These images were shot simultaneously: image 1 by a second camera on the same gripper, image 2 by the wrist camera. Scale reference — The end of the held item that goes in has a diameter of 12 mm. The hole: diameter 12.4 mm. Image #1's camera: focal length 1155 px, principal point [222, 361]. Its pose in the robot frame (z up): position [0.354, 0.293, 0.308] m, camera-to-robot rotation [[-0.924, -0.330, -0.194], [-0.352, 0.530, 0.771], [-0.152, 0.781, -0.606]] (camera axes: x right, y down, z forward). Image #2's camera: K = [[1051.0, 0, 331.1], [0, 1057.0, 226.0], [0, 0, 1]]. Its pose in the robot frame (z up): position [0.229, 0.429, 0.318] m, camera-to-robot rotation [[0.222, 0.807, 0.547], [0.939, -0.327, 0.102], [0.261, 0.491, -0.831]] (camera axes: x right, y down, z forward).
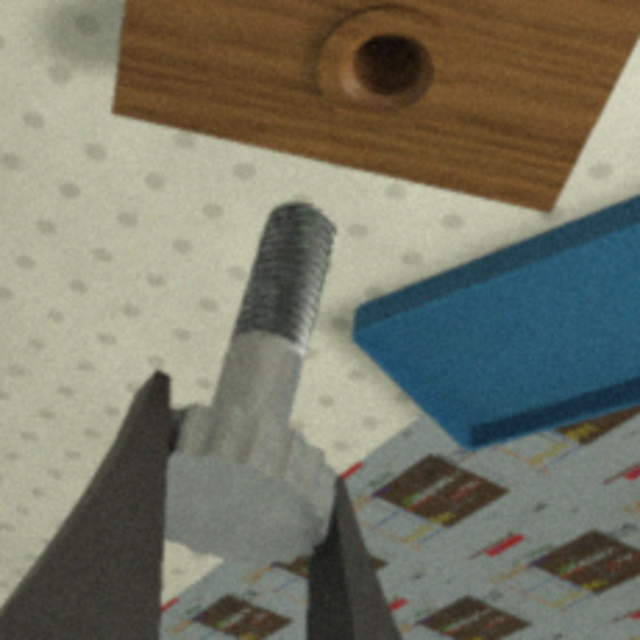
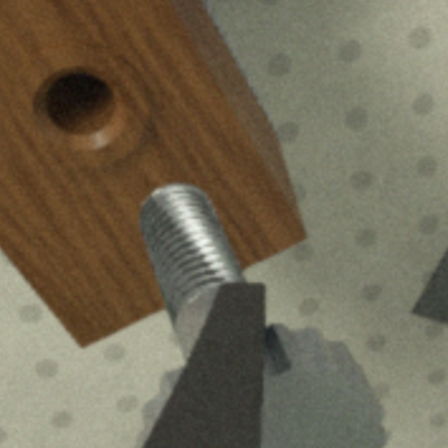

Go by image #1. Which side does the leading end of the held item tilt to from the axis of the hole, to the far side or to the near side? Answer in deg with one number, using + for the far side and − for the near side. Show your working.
If it were straight, the held item would be seen about 40° from end-on
It's seen about 47° from end-on
Its rear end leans 47 - 40 = 7° to the far side, so its leading end points to the near side
=> -7
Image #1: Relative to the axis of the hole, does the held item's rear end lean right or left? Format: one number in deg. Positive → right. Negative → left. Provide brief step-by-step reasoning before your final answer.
Leading end at [301, 225]
50 mm back along its center line: [231, 480]
If it were straight, that would be at [268, 463]
The difference has a component of 37.0 px left
At about 7.29 px/mm, that's 37.0 / 7.29 = 5.1 mm
Its rear end leans asin(5.1 / 50) = 6° that way, so its leading end points right
=> -6
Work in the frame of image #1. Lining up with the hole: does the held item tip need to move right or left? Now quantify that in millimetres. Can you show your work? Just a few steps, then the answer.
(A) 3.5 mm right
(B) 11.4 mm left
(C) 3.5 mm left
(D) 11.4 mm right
Leading end at [301, 225], hole at [386, 71]
Gap along the axis ≈ 31.7 mm
Pushed straight in, it lands at [317, 113]
Its miss has a component of 64.1 px left
Scale that way ≈ 5.6 px/mm
Offset = 64.1 / 5.6 = 11.4 mm
=> D
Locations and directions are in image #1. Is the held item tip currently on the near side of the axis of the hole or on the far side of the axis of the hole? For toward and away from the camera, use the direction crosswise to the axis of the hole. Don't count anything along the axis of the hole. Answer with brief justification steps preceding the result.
Image #1: leading end at [301, 225], hole at [386, 71]
Image #2: leading end at [175, 214], hole at [80, 109]
Let g be the gap along the axis, d the offset away from image #1's camera, and s the offset to the right in image #1
s ≈ -11.4 mm
In image #1 it looks 24.9 mm out along the axis: 0.54 g + 0.84 d + 0.04 s = 24.9
In image #2 it looks 15.3 mm out along the axis: 0.44 g - 0.61 d - 0.65 s = 15.3
Solving: g = 31.6 mm, d = 9.9 mm
=> far side
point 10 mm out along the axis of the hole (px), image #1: [384, 104]
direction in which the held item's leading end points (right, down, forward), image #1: [0.24, -0.78, 0.58]
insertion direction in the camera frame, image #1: [0.14, -0.72, 0.68]
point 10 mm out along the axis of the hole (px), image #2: [79, 135]
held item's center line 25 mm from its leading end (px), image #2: [212, 309]
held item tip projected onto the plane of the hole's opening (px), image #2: [165, 122]
